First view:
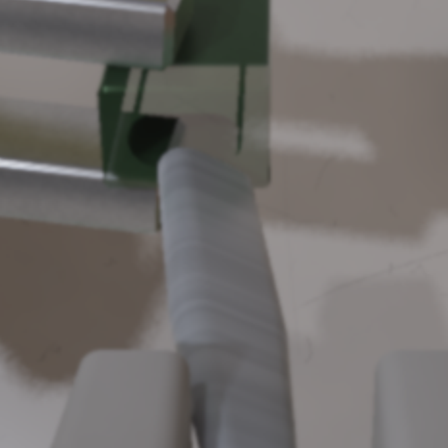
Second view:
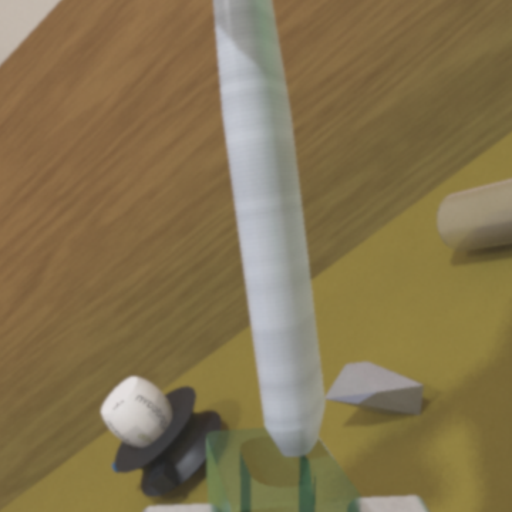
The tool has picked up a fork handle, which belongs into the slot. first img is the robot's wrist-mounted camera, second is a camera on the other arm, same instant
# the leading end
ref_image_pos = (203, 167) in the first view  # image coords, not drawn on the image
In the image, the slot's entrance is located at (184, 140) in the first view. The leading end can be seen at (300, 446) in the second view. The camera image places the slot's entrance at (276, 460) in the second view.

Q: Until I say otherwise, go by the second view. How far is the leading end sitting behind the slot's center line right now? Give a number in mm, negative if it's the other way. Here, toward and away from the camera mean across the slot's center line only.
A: 3.1
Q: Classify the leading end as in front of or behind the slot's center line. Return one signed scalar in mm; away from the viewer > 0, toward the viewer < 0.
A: 3.1
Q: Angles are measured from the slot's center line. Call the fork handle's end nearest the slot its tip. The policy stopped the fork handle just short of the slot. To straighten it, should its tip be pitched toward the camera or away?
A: Its tip should be pitched away from the camera.
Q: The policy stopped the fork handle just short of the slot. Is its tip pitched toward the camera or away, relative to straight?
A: Its tip is pitched toward the camera.
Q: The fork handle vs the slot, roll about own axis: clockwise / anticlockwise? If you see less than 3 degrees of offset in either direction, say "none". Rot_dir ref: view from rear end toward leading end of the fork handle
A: clockwise
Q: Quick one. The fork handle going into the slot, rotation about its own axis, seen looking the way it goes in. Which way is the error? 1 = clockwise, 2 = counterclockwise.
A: 1
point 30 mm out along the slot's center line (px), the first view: (166, 276)
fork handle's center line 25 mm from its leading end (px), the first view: (218, 258)
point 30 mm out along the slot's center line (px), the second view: (277, 205)
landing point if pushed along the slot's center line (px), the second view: (300, 449)
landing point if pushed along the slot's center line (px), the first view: (204, 165)
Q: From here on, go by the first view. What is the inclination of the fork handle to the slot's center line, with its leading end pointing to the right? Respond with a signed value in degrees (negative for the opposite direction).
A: -5.7
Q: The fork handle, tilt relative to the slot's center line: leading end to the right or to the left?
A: left
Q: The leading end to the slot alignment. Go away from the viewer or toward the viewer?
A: toward
